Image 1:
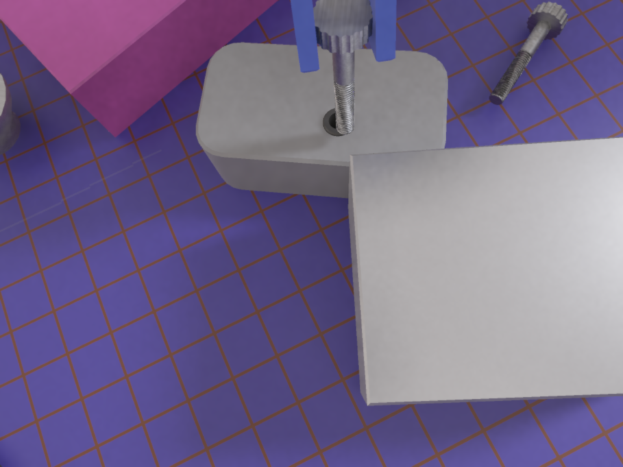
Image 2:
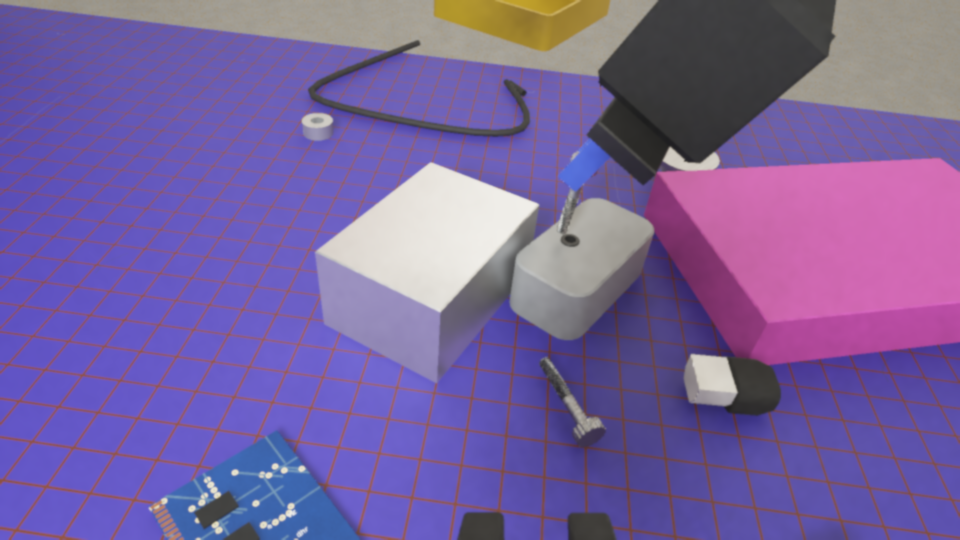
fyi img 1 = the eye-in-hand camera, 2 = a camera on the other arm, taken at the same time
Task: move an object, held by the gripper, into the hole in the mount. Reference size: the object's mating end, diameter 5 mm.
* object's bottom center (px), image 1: (345, 127)
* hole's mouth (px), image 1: (338, 120)
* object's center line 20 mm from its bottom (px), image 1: (344, 77)
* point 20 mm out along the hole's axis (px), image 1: (337, 79)
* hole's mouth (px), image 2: (570, 239)
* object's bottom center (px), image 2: (561, 230)
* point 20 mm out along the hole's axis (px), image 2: (578, 202)
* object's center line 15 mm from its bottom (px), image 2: (570, 204)
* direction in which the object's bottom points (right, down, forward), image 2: [-0.17, 0.71, 0.68]
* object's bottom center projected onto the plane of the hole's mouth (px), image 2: (560, 237)
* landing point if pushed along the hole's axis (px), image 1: (345, 134)
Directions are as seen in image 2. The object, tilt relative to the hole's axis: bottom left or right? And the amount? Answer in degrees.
6° left
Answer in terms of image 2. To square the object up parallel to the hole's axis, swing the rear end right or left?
left
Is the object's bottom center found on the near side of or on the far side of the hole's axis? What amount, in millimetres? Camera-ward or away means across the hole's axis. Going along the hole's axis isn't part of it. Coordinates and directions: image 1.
4.2 mm to the near side
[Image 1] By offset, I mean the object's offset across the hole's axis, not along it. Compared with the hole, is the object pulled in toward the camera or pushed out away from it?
Pulled in
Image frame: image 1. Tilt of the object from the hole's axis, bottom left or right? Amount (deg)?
1° right
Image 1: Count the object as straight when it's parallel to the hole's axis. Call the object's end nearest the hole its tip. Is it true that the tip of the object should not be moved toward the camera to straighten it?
Yes
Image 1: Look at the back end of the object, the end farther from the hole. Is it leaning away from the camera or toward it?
Away
